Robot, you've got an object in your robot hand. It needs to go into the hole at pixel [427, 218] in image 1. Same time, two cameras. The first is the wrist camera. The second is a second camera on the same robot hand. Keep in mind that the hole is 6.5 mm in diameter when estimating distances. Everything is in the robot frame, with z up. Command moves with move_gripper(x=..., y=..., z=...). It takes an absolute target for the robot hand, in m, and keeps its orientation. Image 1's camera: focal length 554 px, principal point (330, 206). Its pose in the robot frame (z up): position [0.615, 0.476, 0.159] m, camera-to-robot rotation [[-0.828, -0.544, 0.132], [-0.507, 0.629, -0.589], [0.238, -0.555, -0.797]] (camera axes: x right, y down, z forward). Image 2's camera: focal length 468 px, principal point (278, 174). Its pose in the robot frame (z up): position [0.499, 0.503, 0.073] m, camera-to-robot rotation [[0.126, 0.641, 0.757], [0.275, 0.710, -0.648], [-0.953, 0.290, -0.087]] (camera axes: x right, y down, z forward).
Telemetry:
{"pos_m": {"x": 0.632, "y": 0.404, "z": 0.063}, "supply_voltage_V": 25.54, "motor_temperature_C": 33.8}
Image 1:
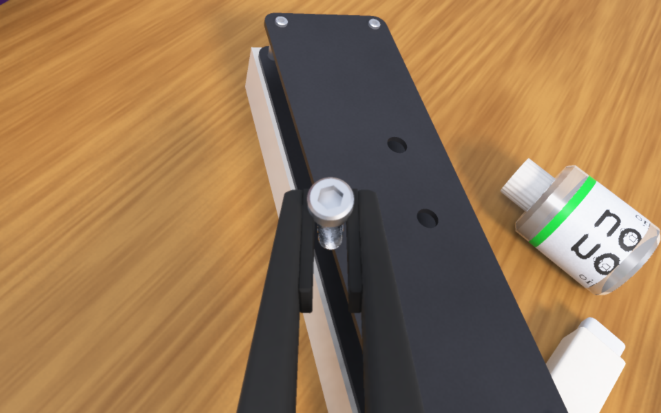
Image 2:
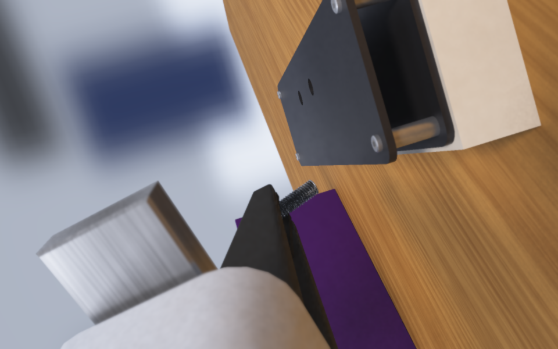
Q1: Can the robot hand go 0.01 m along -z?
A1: move_gripper(x=0.632, y=0.404, z=0.053)
